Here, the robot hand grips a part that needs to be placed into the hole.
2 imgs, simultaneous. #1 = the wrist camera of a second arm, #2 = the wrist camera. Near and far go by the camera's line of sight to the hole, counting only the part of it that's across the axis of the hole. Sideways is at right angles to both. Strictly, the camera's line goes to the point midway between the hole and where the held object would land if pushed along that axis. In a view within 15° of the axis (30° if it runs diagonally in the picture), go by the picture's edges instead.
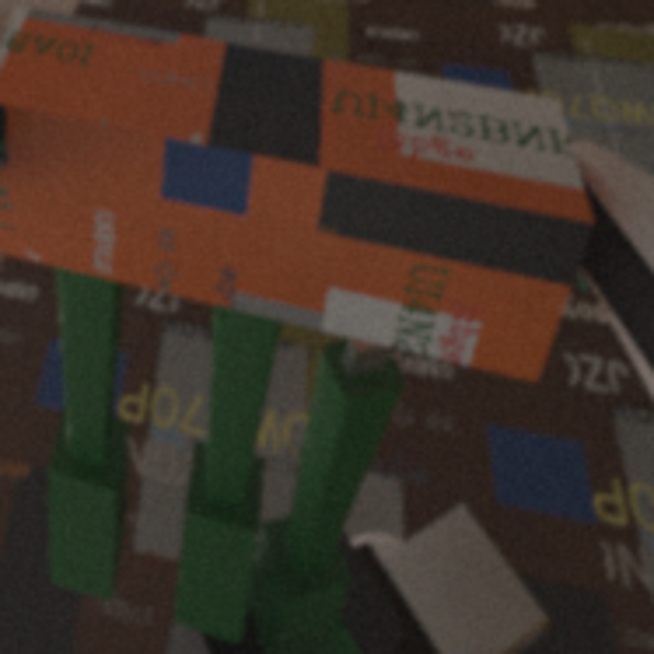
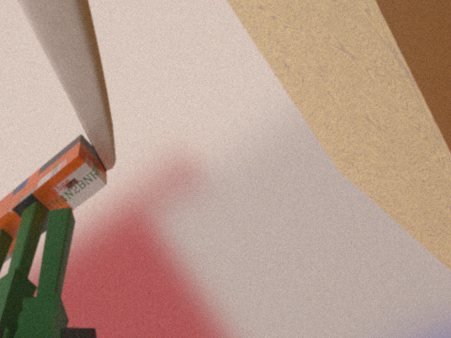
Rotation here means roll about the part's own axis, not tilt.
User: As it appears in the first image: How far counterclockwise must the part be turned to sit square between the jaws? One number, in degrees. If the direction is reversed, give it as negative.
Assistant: 12
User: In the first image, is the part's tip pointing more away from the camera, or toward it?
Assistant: toward
